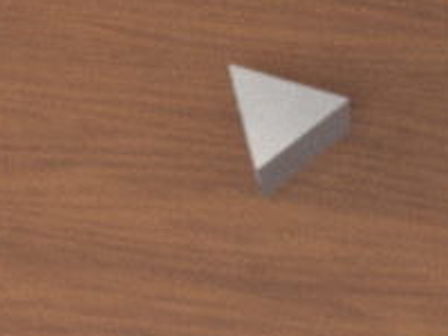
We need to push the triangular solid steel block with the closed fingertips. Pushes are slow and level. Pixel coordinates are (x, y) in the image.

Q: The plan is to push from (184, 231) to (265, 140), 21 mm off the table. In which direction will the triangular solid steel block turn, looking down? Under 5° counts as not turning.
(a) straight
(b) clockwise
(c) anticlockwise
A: c
